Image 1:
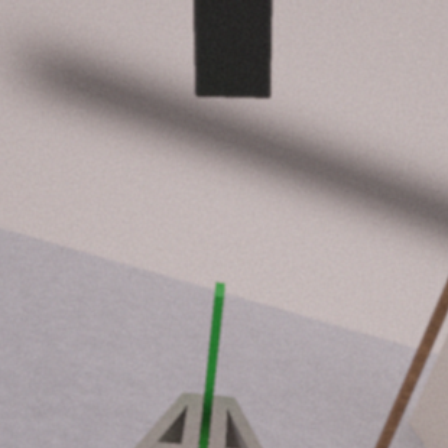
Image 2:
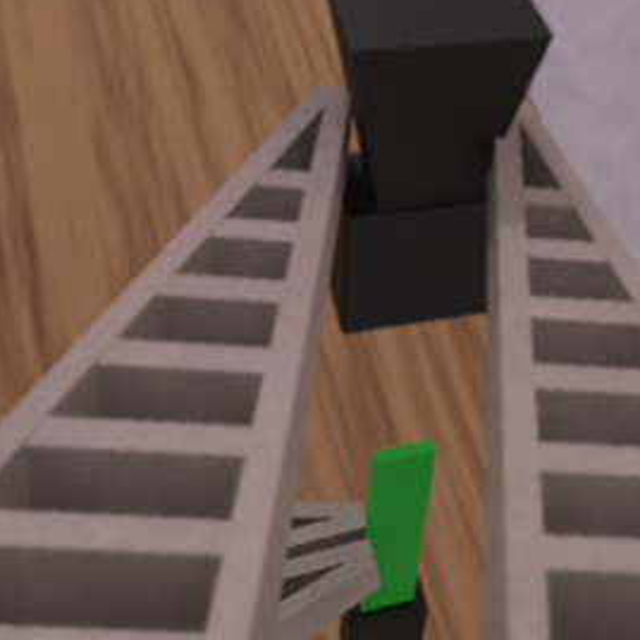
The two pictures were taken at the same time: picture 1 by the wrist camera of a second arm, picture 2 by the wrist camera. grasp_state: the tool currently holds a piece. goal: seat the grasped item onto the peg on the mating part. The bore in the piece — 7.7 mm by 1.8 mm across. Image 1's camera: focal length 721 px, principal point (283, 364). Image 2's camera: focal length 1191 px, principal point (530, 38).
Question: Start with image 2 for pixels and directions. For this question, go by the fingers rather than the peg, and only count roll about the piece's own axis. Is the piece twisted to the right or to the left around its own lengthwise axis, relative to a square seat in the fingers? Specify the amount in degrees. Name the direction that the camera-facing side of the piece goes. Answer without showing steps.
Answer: right, 16°

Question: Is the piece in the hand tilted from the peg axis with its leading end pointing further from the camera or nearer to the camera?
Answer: nearer

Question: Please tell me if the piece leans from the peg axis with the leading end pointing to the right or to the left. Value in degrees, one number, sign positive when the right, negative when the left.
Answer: 2

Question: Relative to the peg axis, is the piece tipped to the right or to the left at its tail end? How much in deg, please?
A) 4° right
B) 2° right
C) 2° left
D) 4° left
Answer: C
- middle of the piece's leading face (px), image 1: (234, 95)
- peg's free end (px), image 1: (220, 289)
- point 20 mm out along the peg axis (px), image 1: (233, 158)
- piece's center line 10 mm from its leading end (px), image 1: (234, 15)
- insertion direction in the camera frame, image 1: [-0.13, 0.91, 0.38]
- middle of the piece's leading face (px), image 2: (407, 291)
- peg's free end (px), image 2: (404, 451)
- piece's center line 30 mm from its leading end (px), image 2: (427, 51)
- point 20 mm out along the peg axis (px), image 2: (418, 346)
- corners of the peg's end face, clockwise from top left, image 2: (372, 451), (433, 439), (436, 450), (375, 463)
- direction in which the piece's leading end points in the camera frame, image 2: [-0.11, 0.85, 0.52]
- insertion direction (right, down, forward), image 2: [-0.14, 0.79, 0.60]
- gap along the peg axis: 29 mm
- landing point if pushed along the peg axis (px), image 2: (389, 448)
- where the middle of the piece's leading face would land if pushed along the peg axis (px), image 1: (214, 291)
